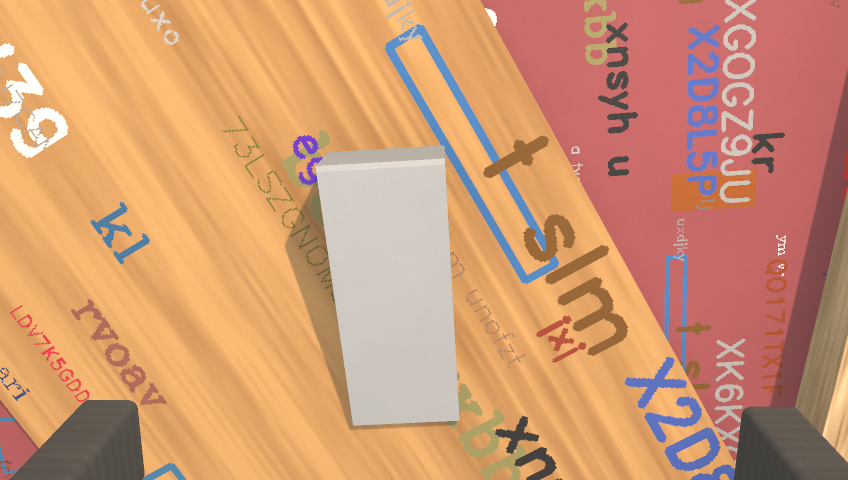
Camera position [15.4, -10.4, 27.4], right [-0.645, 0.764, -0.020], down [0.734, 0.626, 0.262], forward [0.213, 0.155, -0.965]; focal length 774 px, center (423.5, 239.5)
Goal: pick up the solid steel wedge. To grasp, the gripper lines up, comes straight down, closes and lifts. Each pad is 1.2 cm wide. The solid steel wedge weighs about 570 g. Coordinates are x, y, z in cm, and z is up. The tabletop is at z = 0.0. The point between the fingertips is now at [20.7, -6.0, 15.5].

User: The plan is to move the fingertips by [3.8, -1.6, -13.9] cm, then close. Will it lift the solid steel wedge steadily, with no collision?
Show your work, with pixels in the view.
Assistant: Open fingertips: [190, 285] and [478, 287]
Their height above the table: 1.6 cm
Way in: clear.
The fingers overlap it by 0.4 cm from their tips.
Width at the pads: 4.2 cm
Once gripped, the pads press on it about 10° from head-on.
Weight: about 570 g
Center of mass: [392, 261], 0.8 cm horizontally from the middle of where it's gripped
The pads can hold that.
Answer: Yes.

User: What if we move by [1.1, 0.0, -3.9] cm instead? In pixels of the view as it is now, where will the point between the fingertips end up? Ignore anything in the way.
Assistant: [405, 388]

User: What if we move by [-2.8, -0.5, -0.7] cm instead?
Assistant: [519, 292]

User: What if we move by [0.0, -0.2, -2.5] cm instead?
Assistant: [429, 373]

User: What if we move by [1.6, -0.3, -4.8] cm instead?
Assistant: [382, 376]

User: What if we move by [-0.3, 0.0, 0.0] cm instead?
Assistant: [447, 431]

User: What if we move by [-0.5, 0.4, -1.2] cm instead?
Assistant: [474, 405]
